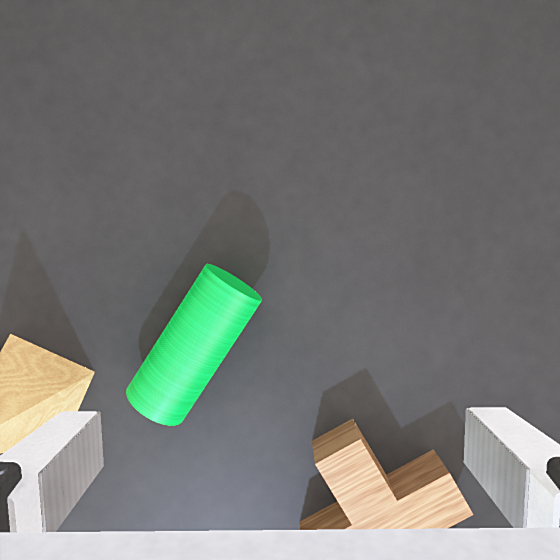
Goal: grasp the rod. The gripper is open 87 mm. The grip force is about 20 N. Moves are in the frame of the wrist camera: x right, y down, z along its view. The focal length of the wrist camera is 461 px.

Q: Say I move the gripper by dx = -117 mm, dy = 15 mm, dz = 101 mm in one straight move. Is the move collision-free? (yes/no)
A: yes
